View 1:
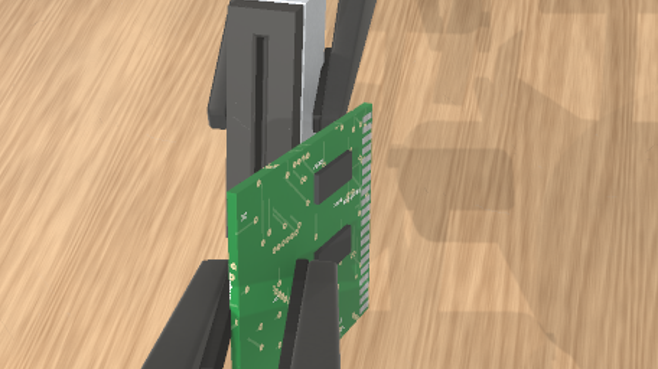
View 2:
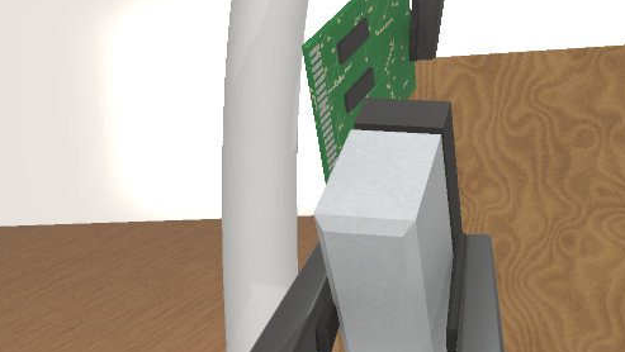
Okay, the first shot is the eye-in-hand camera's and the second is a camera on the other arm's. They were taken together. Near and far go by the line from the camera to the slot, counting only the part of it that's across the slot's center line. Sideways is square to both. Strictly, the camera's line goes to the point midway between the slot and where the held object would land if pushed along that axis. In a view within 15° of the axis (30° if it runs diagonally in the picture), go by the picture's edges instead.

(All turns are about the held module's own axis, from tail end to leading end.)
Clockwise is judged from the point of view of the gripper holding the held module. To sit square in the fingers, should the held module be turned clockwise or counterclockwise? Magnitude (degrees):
0 deg

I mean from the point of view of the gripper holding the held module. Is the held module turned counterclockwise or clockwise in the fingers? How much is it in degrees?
0 deg
